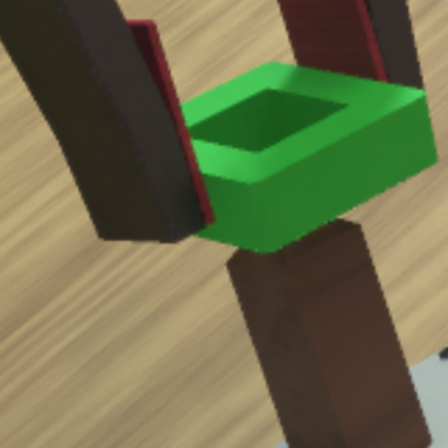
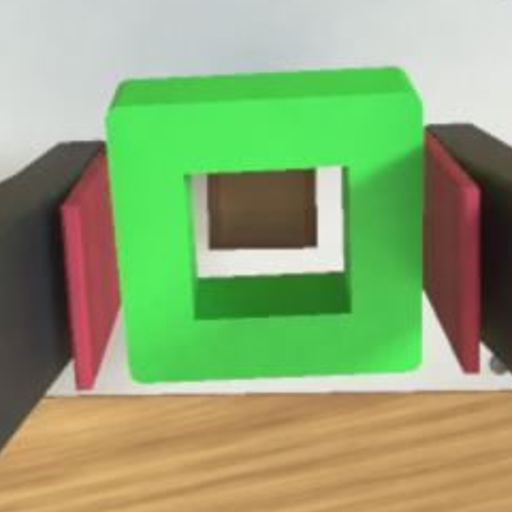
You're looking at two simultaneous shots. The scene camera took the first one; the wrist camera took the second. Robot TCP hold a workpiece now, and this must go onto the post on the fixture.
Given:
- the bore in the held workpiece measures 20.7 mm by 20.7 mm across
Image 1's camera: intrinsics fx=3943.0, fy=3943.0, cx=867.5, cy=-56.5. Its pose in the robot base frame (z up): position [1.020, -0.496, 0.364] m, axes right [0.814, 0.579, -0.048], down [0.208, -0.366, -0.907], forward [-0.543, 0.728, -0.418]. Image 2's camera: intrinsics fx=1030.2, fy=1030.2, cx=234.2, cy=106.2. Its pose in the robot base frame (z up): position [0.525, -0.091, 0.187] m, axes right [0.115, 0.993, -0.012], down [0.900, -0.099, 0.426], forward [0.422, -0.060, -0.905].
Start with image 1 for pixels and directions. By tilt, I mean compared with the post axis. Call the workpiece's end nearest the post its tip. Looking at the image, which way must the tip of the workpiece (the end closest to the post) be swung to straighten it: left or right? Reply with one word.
right
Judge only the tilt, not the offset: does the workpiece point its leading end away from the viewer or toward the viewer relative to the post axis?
Away
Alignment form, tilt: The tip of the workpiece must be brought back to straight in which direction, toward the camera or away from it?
The tip must be brought back 9° toward the camera.
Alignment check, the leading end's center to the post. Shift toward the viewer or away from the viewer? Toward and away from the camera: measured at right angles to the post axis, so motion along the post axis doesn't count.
Toward
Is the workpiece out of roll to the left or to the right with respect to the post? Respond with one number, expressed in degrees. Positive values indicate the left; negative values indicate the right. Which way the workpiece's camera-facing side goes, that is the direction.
-2
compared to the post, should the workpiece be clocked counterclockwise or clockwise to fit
clockwise
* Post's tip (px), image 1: [289, 232]
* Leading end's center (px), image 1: [276, 188]
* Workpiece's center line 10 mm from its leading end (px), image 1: [264, 132]
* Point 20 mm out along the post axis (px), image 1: [250, 119]
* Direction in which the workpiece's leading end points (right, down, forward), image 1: [0.14, 0.93, 0.33]
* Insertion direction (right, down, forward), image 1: [0.28, 0.94, 0.21]
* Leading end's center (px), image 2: [267, 207]
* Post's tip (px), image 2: [262, 198]
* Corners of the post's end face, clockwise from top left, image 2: [219, 158], [303, 156], [304, 239], [221, 240]
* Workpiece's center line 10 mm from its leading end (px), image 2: [269, 237]
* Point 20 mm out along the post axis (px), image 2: [263, 232]
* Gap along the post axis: 7.5 mm
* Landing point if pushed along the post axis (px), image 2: [266, 195]
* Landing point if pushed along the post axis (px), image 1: [290, 231]
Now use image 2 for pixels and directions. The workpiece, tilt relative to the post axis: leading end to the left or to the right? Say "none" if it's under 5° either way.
none
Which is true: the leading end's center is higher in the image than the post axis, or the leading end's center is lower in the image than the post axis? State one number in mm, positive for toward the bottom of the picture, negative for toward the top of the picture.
-0.5
